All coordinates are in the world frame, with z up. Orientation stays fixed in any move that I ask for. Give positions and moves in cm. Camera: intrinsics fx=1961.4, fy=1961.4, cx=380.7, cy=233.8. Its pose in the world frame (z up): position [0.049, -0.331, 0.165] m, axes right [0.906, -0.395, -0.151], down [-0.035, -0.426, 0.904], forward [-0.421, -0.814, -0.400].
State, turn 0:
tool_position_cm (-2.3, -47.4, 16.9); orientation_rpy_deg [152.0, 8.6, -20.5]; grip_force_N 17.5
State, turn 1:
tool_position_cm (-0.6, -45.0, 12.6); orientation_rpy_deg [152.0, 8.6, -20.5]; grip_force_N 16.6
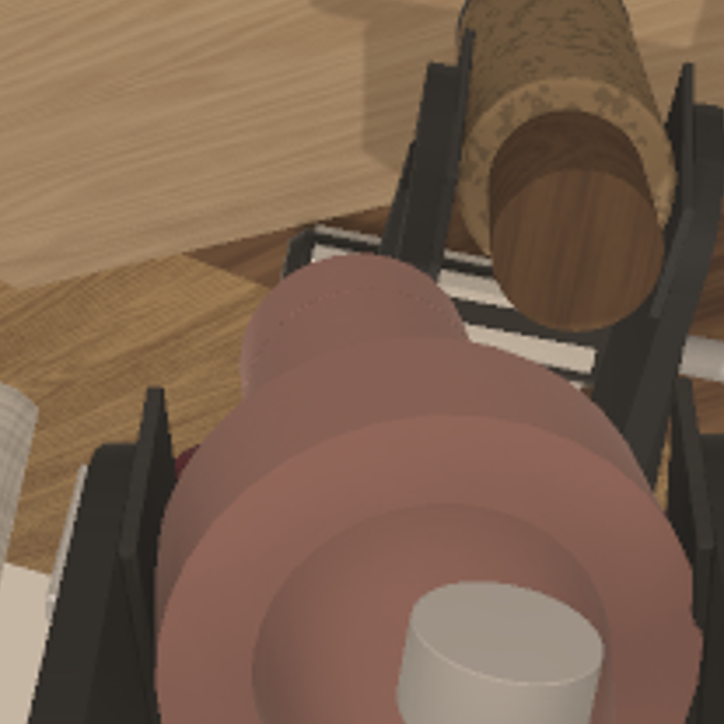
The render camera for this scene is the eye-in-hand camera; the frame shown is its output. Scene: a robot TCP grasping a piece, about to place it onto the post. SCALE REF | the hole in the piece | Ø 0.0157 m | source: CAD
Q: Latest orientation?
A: [152.0, 8.6, -20.5]

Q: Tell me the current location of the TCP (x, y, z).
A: (-0.6, -45.0, 12.6)

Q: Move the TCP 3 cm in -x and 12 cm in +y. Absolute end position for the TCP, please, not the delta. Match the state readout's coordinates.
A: (-3.6, -33.0, 12.6)

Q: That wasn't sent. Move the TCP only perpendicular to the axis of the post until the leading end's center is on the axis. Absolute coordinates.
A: (1.3, -45.1, 11.8)

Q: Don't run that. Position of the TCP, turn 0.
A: (-2.3, -47.4, 16.9)
